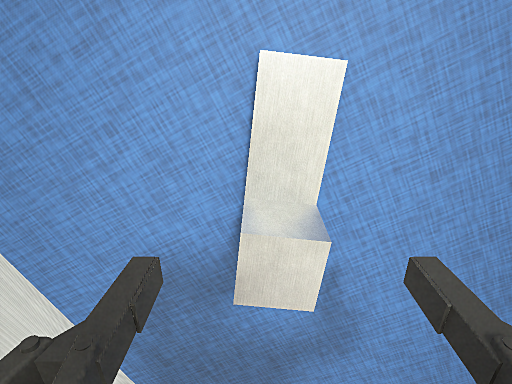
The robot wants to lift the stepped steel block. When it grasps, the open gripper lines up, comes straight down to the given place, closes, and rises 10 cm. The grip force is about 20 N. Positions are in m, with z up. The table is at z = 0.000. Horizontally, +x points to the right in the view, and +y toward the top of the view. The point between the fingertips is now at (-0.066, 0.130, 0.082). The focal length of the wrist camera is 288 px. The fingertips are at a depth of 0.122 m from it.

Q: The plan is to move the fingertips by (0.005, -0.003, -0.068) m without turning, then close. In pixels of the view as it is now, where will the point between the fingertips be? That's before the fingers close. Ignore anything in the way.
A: (282, 203)

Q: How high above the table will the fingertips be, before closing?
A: 0.014 m

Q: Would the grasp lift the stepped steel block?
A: Yes

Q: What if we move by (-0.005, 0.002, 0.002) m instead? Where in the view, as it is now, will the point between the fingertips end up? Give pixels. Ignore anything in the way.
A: (272, 268)

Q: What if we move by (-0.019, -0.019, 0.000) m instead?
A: (239, 303)

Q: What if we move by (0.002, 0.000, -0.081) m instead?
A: (277, 191)

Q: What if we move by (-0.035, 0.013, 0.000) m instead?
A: (197, 242)

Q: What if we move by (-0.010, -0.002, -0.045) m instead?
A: (260, 221)

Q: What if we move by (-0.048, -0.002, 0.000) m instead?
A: (170, 273)

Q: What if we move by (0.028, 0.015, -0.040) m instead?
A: (332, 198)

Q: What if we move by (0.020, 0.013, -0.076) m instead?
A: (306, 177)
